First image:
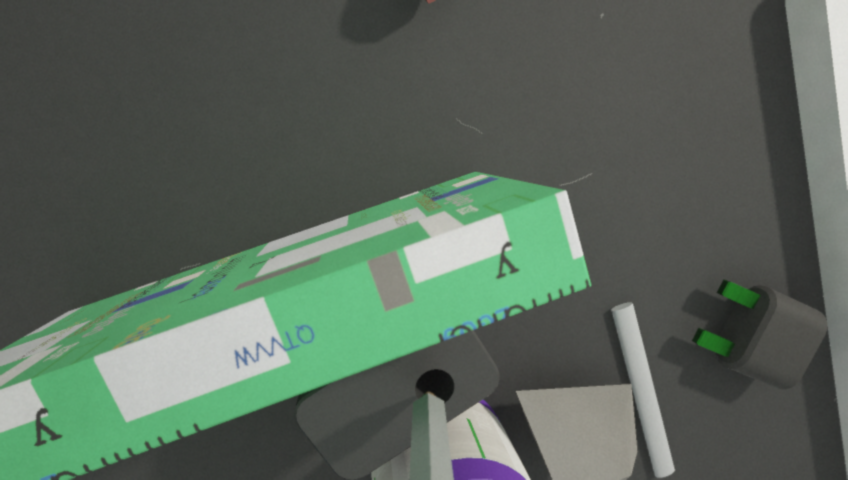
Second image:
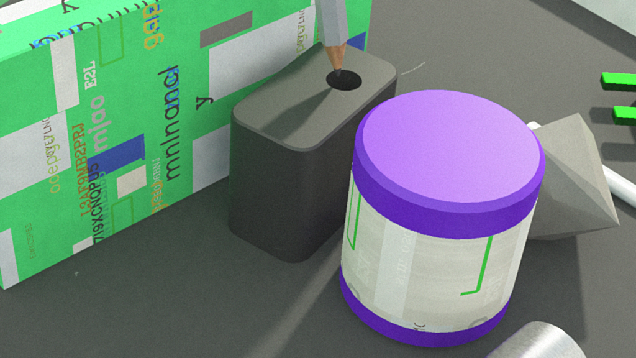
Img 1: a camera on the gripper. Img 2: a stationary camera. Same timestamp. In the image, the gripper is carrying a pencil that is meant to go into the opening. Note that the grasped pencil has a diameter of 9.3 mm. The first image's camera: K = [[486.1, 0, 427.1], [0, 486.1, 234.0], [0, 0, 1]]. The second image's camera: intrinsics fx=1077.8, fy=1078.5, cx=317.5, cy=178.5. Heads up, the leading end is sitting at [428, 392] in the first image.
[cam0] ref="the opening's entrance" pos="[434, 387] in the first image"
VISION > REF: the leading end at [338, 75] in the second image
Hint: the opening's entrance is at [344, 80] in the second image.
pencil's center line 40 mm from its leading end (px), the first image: [430, 461]
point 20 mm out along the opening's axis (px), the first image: [447, 425]
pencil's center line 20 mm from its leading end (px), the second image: [331, 20]
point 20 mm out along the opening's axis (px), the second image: [349, 27]
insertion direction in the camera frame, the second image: [-0.07, 0.75, 0.65]
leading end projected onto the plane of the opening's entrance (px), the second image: [337, 81]
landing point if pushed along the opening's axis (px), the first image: [427, 388]
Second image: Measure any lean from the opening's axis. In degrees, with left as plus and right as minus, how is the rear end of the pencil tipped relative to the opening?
+11°
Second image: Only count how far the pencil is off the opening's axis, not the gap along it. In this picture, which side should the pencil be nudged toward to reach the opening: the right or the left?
It should be nudged toward the right.
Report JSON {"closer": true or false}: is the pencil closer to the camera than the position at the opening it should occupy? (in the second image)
{"closer": true}
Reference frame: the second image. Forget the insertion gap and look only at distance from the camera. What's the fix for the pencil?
Move it away from the camera.
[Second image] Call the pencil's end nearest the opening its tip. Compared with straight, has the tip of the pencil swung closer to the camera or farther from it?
closer
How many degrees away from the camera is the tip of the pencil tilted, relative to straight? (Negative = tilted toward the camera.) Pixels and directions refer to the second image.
-4°
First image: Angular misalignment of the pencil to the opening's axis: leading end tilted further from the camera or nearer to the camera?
further
